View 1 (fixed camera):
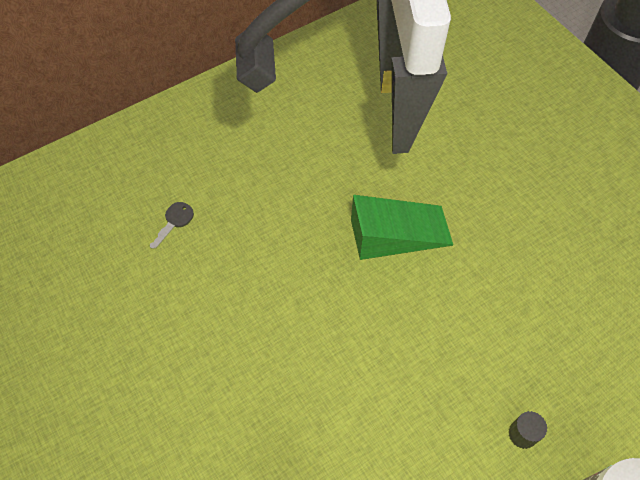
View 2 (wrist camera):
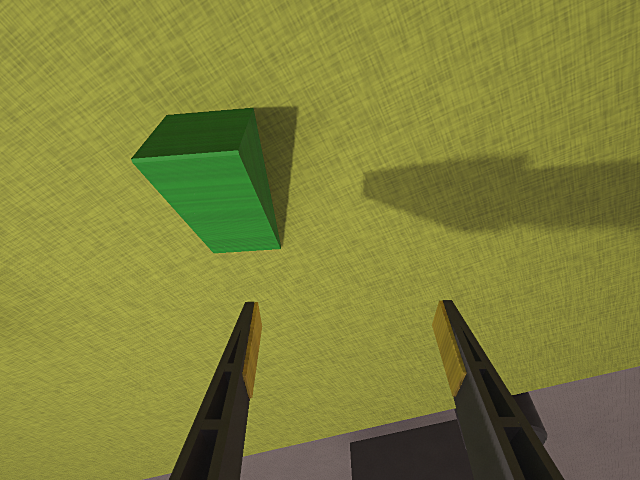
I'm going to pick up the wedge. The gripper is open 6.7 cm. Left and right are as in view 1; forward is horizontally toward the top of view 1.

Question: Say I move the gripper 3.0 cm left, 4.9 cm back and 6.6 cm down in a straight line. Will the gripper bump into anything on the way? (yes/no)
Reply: yes
